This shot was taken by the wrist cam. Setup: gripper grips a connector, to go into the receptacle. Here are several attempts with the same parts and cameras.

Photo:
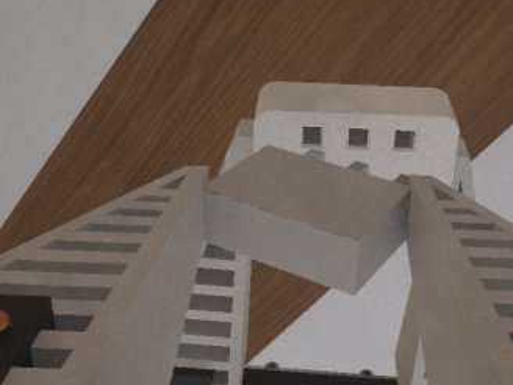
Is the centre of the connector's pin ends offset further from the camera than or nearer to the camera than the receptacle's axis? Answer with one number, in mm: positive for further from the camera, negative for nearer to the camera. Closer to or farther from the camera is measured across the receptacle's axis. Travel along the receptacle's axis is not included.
+0.3
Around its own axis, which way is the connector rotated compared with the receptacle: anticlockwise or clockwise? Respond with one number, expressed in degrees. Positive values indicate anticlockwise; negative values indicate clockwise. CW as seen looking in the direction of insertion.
0
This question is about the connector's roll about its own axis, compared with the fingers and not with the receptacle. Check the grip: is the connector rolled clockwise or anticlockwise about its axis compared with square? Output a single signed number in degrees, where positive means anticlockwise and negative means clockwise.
0
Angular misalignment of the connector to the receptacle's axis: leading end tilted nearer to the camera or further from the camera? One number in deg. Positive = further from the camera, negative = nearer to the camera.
+5
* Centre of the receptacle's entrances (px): [358, 138]
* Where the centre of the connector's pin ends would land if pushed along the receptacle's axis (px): [359, 139]
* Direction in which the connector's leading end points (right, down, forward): [0.50, -0.44, 0.75]

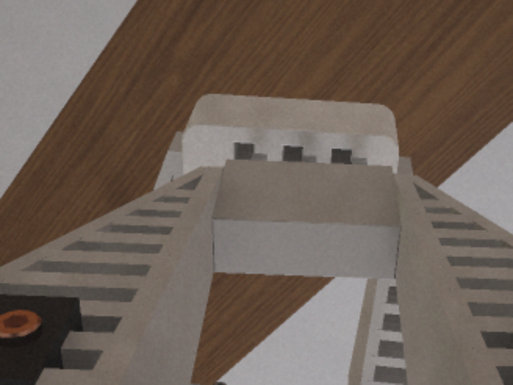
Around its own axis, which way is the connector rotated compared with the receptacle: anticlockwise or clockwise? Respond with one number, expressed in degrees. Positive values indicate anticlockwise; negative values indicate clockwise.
+1
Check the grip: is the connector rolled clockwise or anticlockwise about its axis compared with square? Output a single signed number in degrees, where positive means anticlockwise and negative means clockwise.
0
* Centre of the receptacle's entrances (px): [292, 156]
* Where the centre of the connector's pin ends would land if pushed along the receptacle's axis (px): [309, 157]
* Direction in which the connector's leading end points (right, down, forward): [0.02, -0.53, 0.85]
